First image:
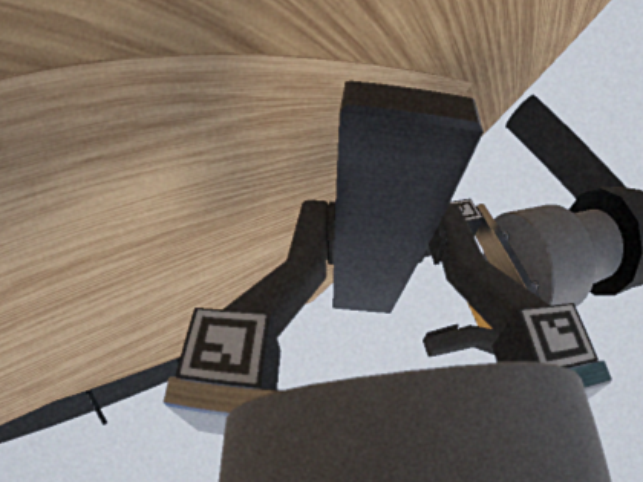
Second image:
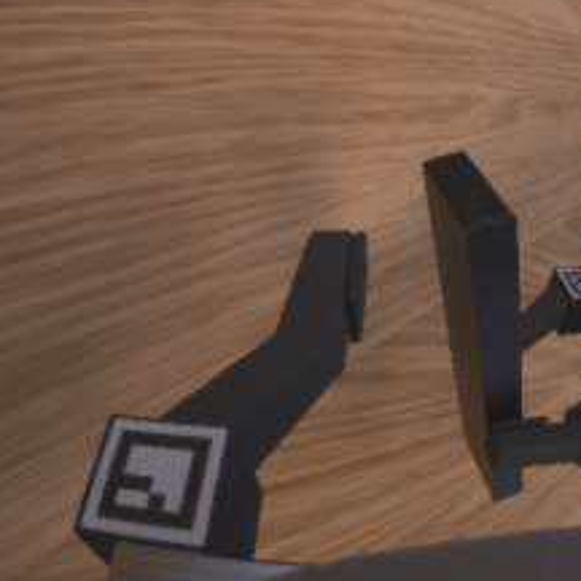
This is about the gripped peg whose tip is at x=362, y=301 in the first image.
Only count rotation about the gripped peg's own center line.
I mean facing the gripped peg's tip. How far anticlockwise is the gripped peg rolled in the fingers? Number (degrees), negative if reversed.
5
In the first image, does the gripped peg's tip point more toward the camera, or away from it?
Away
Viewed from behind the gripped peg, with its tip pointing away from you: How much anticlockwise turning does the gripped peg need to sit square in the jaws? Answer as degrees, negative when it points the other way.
5
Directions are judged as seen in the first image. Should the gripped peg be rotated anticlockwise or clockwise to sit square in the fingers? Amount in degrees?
Anticlockwise, 5°
